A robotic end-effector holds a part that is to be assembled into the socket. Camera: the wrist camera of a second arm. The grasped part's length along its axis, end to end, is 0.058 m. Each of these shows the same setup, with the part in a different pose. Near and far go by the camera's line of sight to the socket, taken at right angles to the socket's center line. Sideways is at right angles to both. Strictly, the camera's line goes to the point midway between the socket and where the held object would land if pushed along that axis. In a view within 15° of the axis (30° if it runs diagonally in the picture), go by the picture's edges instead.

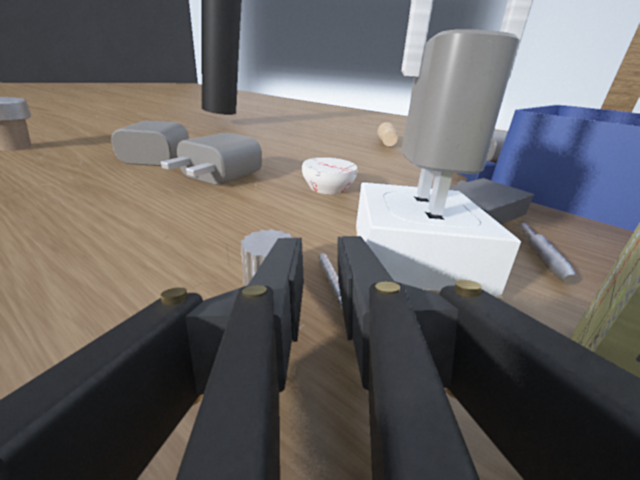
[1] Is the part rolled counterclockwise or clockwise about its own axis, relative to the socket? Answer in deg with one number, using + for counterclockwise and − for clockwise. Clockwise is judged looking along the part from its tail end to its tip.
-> 0
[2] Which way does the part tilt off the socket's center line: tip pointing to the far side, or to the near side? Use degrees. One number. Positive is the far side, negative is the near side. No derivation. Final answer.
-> 0
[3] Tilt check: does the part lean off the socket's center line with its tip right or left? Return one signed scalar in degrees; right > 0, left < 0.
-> 0
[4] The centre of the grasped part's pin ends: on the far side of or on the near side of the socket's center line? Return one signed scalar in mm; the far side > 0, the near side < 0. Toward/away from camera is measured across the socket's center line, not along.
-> 0
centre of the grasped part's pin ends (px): (428, 204)
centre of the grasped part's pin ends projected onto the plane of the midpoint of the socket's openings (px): (427, 206)
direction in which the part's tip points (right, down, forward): [-0.07, 0.91, 0.41]
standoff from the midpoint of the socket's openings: 1 mm

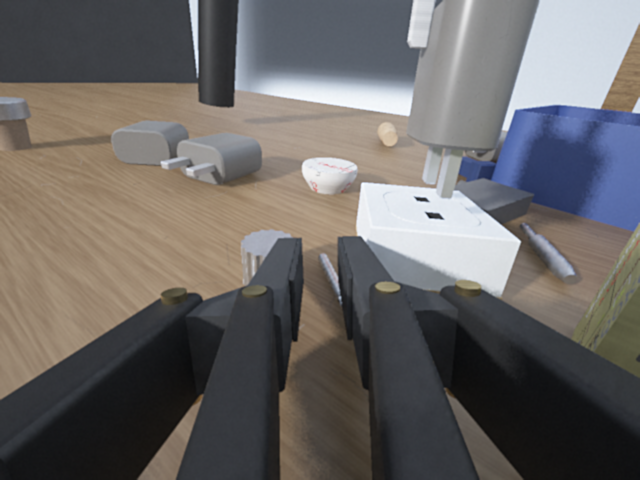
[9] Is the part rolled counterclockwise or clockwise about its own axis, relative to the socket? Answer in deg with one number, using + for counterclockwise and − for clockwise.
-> 0
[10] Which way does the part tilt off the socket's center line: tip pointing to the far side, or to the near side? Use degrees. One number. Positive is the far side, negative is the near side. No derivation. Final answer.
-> 0
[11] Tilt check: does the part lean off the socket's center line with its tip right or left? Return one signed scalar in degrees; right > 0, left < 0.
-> 0
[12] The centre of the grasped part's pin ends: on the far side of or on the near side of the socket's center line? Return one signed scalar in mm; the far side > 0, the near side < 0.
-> -6
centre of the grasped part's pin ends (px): (435, 188)
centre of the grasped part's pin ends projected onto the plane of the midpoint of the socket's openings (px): (430, 211)
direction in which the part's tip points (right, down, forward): [-0.07, 0.91, 0.41]
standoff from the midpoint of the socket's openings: 9 mm

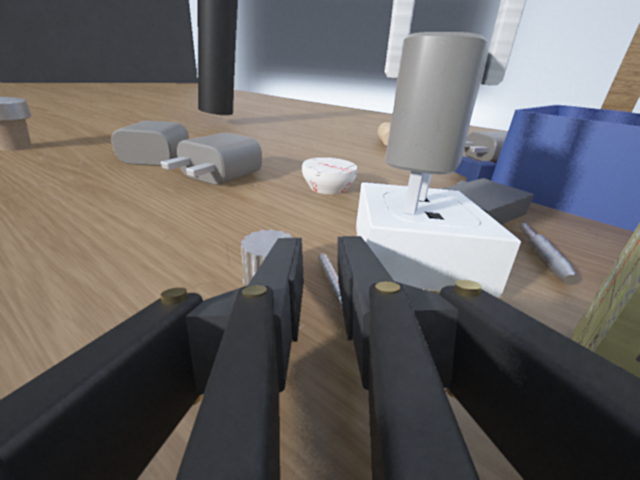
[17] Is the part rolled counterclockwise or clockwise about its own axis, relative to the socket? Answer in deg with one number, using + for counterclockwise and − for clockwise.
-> -23
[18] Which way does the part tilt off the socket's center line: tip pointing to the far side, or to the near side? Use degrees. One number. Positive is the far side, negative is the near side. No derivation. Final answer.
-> 0
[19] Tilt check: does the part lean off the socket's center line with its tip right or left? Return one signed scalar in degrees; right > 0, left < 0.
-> 0
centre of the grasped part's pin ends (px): (415, 205)
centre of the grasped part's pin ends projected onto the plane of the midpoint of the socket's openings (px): (415, 205)
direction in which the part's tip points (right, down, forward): [-0.07, 0.91, 0.41]
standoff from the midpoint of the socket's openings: 0 mm
